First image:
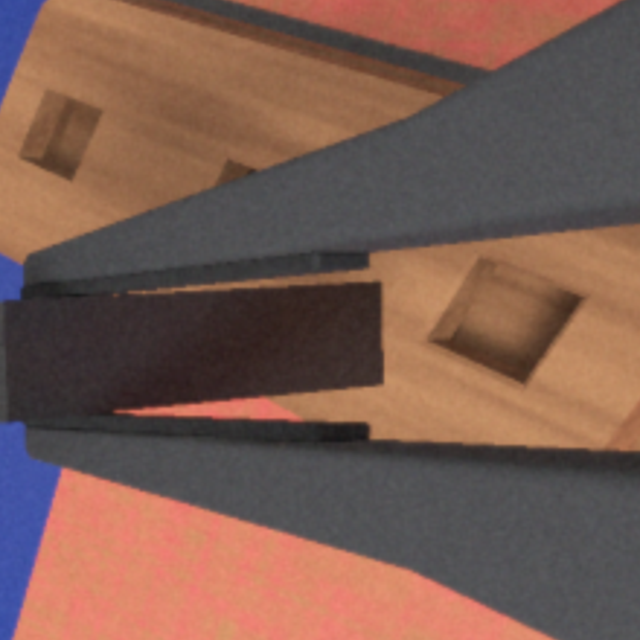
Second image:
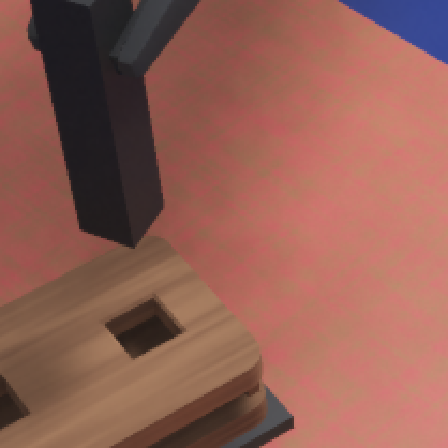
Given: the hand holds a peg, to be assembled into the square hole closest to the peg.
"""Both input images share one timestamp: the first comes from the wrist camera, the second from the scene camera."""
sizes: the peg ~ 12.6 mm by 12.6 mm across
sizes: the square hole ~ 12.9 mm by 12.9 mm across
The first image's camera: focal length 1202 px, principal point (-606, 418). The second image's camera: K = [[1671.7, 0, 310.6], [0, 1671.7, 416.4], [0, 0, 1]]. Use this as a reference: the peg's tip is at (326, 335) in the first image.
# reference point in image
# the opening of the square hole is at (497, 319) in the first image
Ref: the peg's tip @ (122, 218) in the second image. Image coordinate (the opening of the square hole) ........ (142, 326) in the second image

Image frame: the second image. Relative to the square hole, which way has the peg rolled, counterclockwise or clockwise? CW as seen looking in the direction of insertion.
Counterclockwise
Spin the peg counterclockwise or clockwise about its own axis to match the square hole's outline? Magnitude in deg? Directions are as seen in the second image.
29.7° clockwise
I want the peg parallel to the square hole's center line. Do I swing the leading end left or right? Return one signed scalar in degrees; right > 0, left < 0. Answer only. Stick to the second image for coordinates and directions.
0.5
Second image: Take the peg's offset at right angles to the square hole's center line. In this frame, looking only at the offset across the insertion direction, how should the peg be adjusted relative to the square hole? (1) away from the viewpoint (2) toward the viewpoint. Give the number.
1
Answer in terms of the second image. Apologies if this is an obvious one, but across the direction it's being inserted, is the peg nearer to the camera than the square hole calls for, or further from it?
nearer
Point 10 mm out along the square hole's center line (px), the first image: (453, 321)
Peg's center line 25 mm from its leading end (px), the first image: (188, 345)
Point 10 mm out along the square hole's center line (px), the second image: (136, 295)
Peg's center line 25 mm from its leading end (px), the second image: (105, 127)
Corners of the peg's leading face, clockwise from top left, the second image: (111, 189), (164, 206), (134, 248), (80, 230)
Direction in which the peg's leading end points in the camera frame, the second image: [0.04, 0.60, 0.80]
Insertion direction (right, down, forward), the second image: [0.05, 0.61, 0.79]
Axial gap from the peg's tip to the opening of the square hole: 34.8 mm
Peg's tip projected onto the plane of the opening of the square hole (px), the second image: (144, 330)
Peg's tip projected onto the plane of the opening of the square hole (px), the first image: (490, 327)
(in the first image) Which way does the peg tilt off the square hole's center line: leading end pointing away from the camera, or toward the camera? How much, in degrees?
0.5° toward
